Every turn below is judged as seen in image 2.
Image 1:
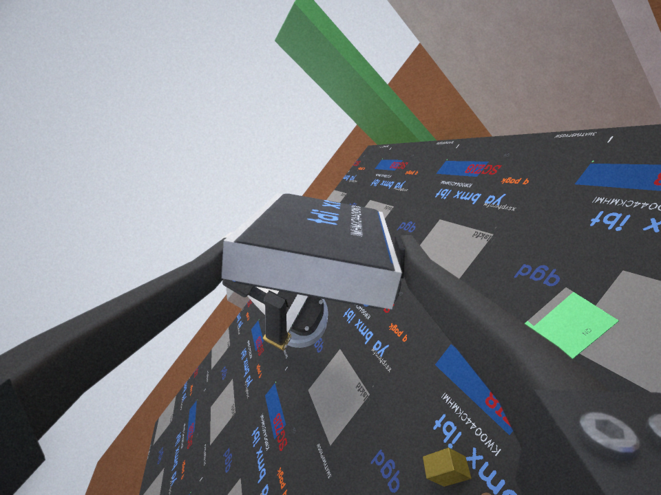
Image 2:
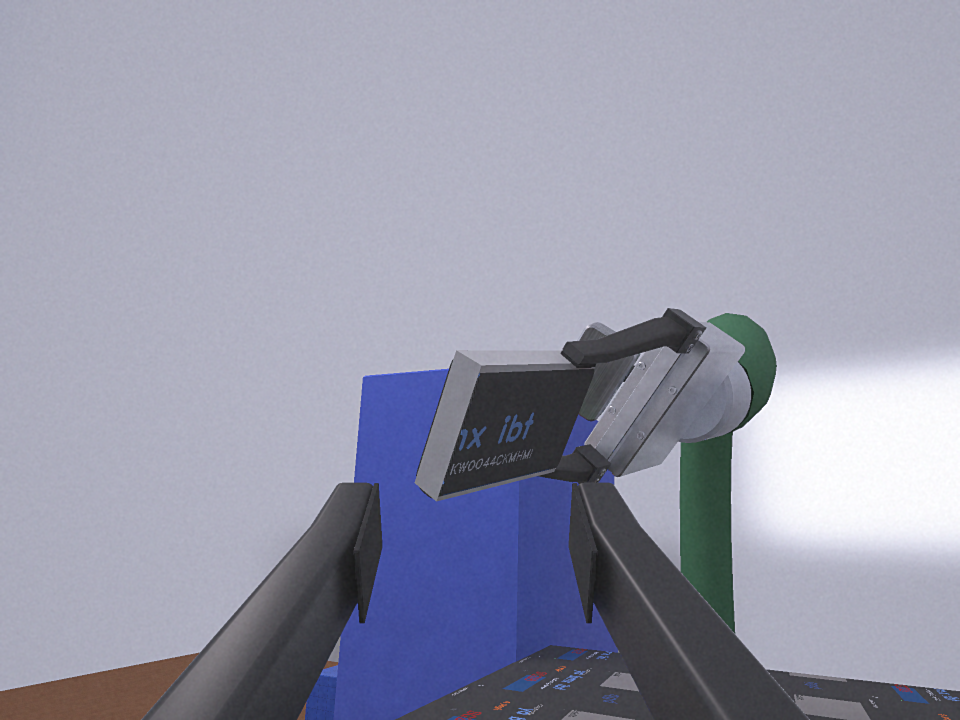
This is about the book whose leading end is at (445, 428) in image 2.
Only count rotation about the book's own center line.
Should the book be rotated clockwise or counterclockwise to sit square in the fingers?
Clockwise

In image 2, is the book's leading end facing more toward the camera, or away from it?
Toward

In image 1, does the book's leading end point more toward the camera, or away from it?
Away
